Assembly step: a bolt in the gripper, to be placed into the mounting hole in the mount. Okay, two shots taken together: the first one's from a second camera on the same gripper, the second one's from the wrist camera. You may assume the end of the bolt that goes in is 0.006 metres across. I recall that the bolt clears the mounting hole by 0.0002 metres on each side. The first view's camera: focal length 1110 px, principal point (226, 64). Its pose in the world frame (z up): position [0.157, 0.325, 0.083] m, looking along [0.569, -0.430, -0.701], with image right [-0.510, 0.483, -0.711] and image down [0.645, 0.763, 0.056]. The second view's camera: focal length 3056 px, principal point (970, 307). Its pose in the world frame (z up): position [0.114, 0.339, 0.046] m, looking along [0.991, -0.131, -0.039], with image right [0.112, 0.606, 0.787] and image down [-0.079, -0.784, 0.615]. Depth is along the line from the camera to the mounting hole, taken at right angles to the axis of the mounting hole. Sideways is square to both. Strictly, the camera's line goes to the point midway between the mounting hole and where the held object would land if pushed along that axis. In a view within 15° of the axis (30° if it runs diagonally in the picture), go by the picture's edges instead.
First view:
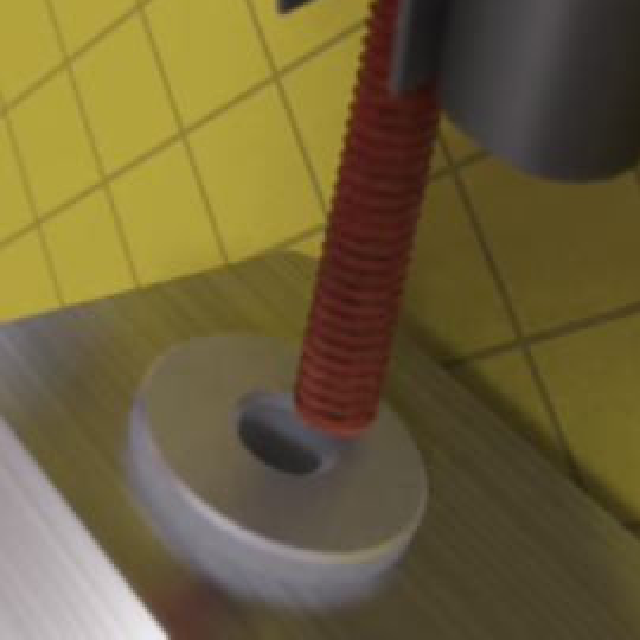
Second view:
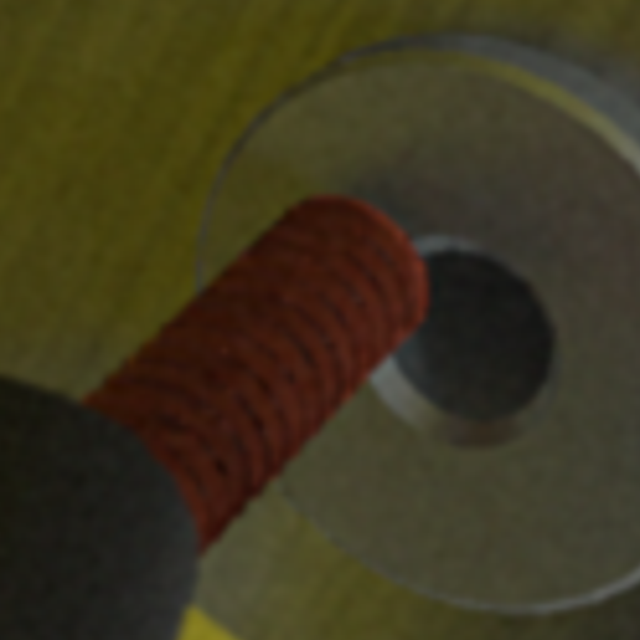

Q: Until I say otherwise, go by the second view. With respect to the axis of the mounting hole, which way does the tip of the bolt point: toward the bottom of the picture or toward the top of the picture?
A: up

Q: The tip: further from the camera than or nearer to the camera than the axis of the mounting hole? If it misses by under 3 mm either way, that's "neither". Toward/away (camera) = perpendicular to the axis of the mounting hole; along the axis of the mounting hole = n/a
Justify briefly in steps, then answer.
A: The second view: tip at (354, 266), mounting hole at (457, 343)
The first view: tip at (333, 409), mounting hole at (285, 430)
Let g be the gap along the axis, d the offset away from the second view's camera, and s the offset downward in the second view
s ≈ -4.1 mm
In the second view it looks 1.1 mm out along the axis: 0.58 g + 0.81 d + 0.03 s = 1.1
In the first view it looks 2.4 mm across the axis (right is positive): -0.68 d - 0.74 s = 2.4
Solving: g = 0.8 mm, d = 0.9 mm
So: neither

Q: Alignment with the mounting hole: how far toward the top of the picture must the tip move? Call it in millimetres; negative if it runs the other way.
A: -4.1

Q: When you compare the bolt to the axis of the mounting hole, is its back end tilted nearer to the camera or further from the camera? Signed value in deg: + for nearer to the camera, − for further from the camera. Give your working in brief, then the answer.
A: Tip at (354, 266)
10 mm back along its center line: (193, 427)
If it were straight, that would be at (192, 375)
The difference has a component of 34.7 px further from the camera
At about 25.56 px/mm, that's 34.7 / 25.56 = 1.4 mm
Its back end leans asin(1.4 / 10) = 8° that way, so its tip points nearer to the camera
So: -8
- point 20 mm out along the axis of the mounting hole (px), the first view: (395, 184)
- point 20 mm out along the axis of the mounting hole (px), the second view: (124, 598)
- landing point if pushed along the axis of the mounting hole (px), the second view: (363, 259)
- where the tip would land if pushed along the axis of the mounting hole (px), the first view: (329, 416)
